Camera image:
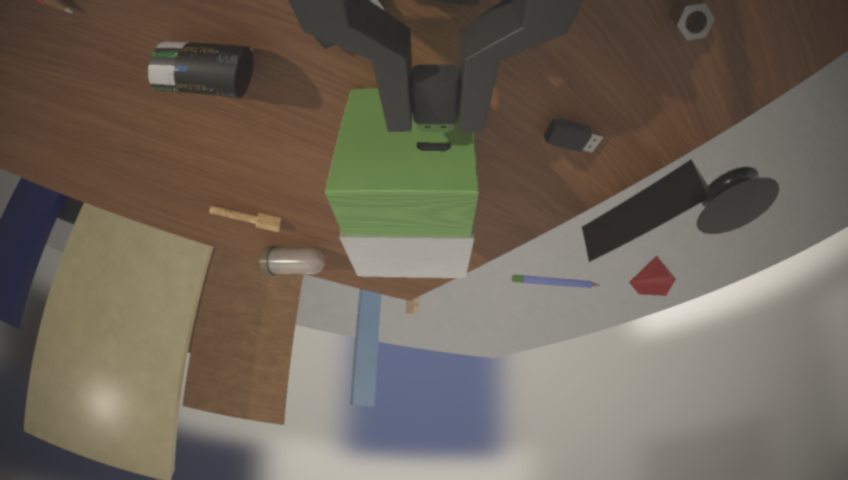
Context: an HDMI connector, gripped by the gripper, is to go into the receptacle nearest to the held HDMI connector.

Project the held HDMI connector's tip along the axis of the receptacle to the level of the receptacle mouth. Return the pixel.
(435, 146)

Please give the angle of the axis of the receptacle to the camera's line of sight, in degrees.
44.0°

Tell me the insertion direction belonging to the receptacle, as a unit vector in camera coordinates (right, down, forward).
[0.02, 0.48, 0.88]

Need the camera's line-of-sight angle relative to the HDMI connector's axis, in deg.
33.5°

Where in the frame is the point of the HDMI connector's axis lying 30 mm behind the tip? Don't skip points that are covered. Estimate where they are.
(435, 79)

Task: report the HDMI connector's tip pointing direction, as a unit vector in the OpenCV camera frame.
[0.03, 0.26, 0.96]

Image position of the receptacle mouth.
(433, 146)

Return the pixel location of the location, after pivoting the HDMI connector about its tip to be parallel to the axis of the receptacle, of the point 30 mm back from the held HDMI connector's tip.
(435, 65)

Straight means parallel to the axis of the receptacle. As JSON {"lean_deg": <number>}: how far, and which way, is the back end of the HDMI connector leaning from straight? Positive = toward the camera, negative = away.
{"lean_deg": 13.5}

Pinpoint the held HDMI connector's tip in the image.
(435, 128)
